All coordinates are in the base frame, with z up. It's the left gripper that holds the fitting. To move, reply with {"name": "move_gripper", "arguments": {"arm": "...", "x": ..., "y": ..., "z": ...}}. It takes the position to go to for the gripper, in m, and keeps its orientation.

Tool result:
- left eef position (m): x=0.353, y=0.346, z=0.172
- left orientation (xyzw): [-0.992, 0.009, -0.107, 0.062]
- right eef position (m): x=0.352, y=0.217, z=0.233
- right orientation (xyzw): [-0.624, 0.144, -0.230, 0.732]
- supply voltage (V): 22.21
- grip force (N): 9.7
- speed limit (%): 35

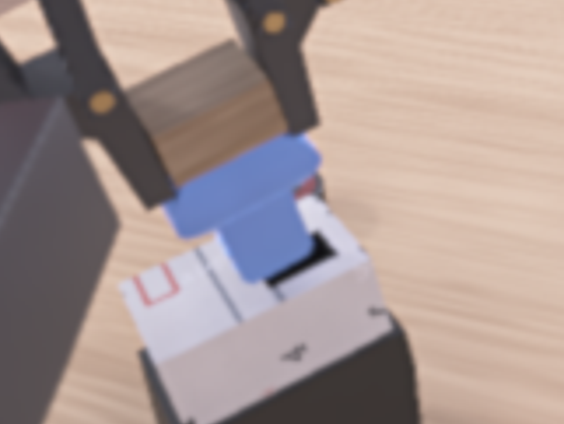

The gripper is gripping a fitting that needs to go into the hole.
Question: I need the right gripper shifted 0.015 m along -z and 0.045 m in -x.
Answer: {"name": "move_gripper", "arguments": {"arm": "right", "x": 0.307, "y": 0.217, "z": 0.218}}
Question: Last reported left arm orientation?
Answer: [-0.992, 0.009, -0.107, 0.062]
